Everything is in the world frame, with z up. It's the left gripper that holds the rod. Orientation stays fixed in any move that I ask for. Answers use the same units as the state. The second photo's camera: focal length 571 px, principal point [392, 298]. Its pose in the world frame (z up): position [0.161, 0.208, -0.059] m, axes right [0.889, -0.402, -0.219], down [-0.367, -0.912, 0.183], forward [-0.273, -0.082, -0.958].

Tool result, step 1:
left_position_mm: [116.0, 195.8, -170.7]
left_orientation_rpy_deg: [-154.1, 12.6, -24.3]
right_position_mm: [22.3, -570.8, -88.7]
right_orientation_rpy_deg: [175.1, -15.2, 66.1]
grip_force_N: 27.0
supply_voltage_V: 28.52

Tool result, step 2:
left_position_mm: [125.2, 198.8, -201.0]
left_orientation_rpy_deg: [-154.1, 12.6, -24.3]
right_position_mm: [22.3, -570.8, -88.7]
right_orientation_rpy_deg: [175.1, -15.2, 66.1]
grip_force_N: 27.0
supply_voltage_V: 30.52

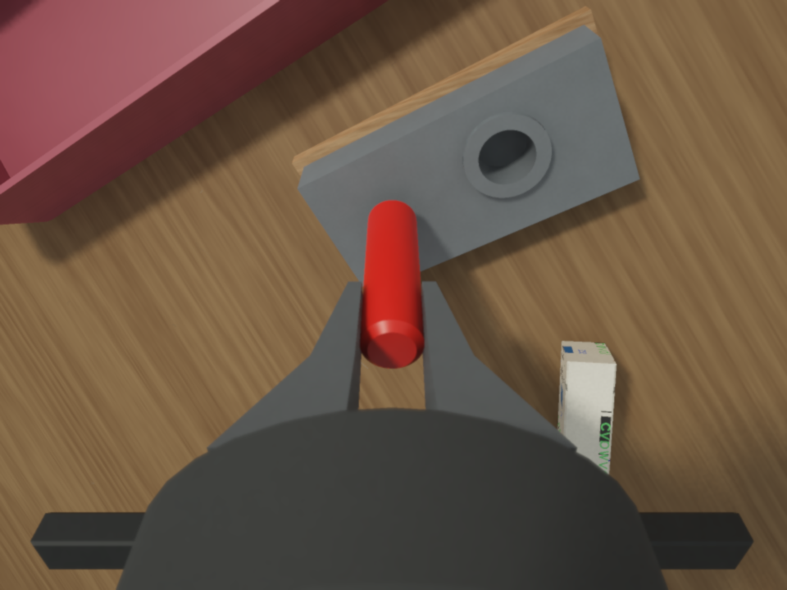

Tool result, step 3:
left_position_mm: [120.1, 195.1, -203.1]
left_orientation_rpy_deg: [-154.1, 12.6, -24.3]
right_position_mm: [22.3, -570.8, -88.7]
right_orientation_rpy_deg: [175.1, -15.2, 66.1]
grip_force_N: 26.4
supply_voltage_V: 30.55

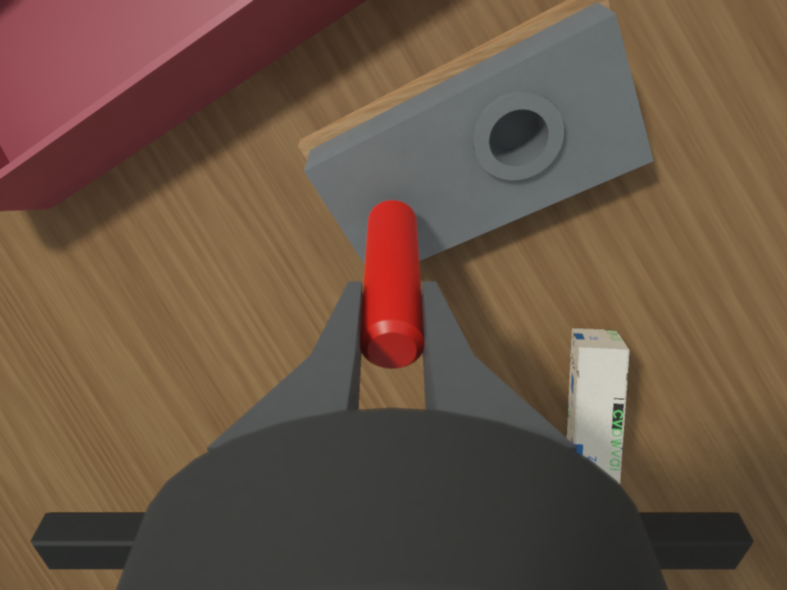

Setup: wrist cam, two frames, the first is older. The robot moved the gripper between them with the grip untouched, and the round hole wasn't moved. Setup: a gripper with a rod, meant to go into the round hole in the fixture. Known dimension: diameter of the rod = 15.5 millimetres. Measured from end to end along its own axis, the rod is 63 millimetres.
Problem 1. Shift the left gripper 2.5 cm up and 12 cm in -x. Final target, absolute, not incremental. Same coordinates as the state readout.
[0.1, 195.1, -178.1]
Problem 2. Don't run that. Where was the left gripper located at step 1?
[116.0, 195.8, -170.7]
